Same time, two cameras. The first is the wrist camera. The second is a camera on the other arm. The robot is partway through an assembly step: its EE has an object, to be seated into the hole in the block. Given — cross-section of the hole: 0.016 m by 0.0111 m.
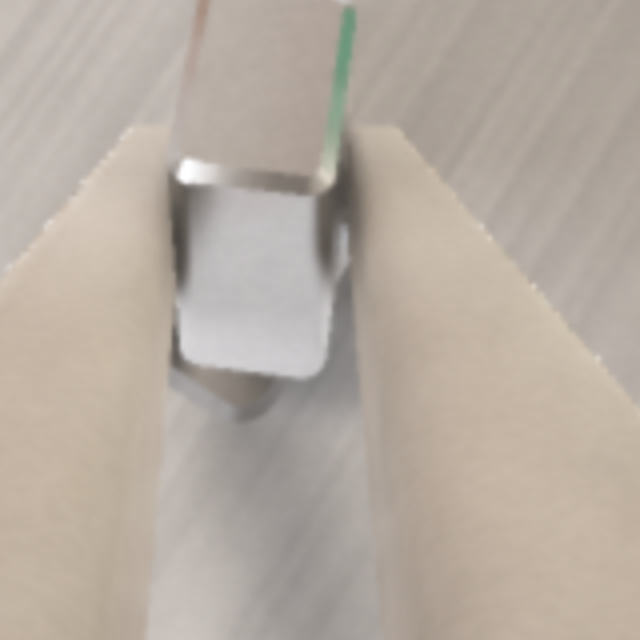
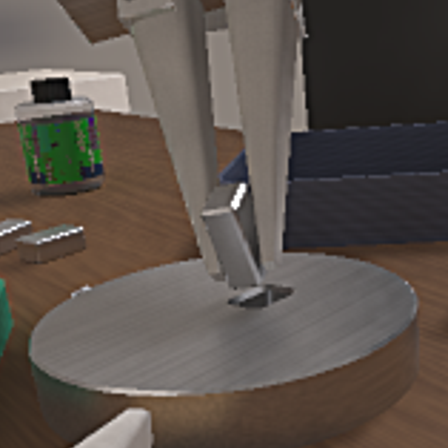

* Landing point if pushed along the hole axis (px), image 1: (278, 300)
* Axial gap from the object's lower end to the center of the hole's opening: 6.2 mm
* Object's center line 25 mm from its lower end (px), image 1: (264, 81)
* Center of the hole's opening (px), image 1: (244, 283)
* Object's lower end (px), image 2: (251, 274)

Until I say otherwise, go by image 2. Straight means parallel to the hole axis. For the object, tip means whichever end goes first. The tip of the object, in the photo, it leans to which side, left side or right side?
right

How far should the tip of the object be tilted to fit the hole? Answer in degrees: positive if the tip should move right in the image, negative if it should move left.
-12°

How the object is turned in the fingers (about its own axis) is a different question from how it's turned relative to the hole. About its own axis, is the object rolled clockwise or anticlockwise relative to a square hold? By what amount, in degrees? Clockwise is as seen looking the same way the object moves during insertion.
Clockwise, 8°

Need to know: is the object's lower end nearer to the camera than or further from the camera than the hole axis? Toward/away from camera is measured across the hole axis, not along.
Further

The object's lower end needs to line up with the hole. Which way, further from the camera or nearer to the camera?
Nearer
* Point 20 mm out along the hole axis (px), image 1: (189, 210)
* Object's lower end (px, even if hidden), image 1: (264, 280)

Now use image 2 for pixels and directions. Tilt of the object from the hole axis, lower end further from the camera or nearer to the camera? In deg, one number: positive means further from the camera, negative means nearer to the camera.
13

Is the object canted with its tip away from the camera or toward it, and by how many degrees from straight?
Tip away from the camera, 13°
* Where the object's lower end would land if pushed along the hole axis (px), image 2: (254, 295)
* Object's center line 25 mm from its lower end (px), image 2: (223, 198)

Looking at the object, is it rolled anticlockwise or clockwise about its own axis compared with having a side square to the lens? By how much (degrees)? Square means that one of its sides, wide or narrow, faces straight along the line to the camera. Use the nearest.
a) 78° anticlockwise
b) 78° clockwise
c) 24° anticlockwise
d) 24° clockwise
d
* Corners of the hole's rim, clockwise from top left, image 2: (228, 301), (266, 285), (294, 290), (257, 308)

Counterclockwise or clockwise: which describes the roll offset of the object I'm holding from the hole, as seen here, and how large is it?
Counterclockwise, 27°.
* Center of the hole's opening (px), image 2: (262, 296)

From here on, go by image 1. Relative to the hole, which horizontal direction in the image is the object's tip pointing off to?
Left
